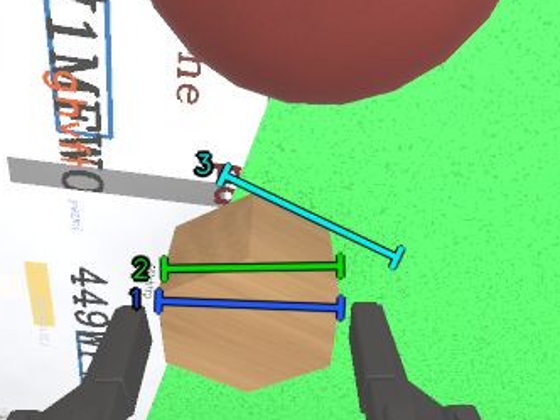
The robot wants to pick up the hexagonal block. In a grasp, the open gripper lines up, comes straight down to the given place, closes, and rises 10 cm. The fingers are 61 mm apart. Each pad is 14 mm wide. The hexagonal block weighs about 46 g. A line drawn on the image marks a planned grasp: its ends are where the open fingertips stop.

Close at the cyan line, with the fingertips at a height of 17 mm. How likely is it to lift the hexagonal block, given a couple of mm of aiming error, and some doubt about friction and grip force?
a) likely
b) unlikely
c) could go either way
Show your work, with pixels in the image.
Open fingertips: (224, 175) and (396, 257)
Way in: clear.
Between the pads: nothing. They close 5 mm to the side of it.
Answer: b
